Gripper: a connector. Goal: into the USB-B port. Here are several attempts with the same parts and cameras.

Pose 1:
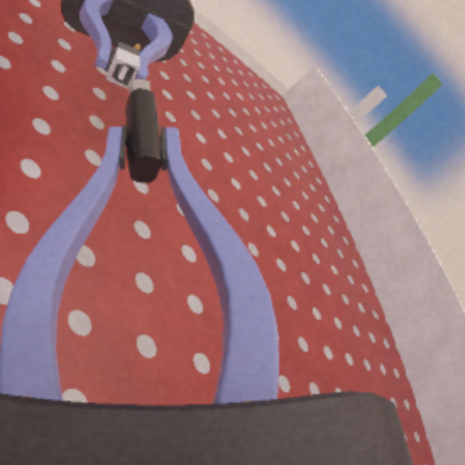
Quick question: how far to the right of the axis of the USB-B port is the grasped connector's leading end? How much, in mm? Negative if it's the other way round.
7
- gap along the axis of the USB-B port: 3 mm

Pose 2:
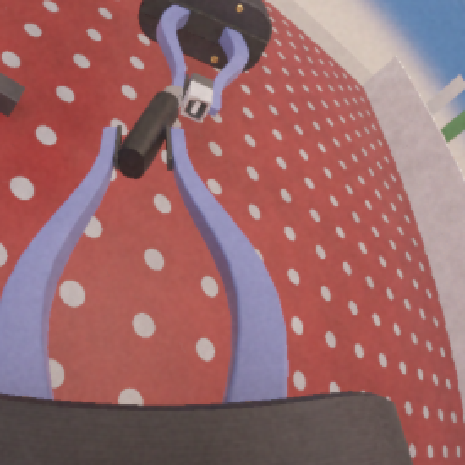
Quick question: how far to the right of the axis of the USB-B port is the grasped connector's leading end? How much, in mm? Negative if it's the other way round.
-10
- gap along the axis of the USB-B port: 2 mm

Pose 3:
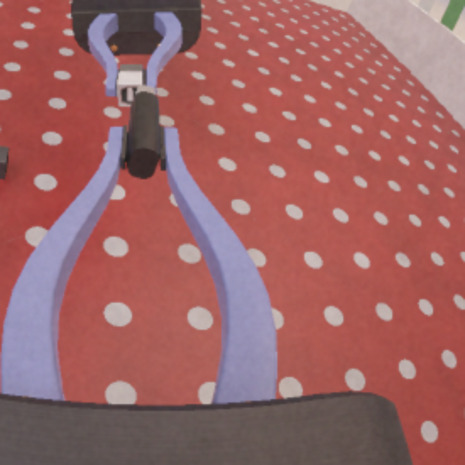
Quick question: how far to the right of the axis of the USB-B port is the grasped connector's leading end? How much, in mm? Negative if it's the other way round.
6
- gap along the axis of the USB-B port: 6 mm

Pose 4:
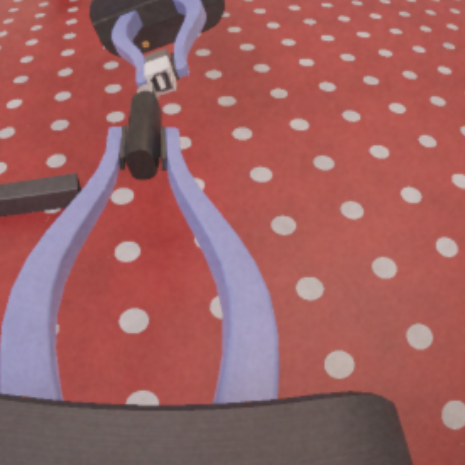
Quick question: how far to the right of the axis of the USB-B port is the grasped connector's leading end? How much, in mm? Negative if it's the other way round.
-6
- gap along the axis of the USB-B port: 1 mm
